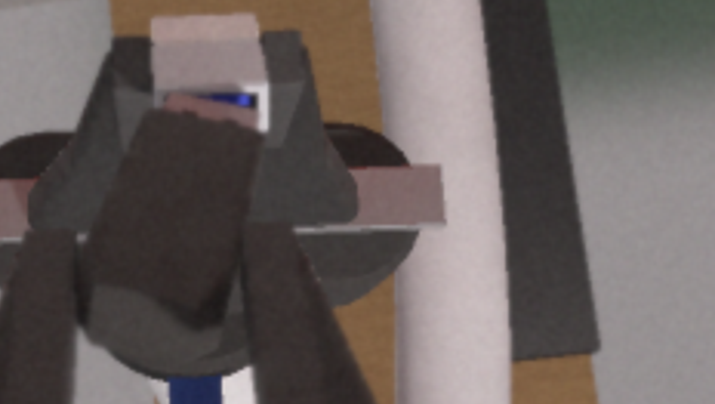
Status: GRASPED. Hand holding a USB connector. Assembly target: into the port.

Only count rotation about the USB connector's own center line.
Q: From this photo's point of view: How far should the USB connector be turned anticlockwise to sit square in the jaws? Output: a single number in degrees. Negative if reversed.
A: 11
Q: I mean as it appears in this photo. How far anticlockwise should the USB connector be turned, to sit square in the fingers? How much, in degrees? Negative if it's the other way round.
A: 11
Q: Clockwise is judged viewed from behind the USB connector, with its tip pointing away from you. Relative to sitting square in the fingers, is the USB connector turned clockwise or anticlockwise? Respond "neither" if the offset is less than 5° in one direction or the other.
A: clockwise
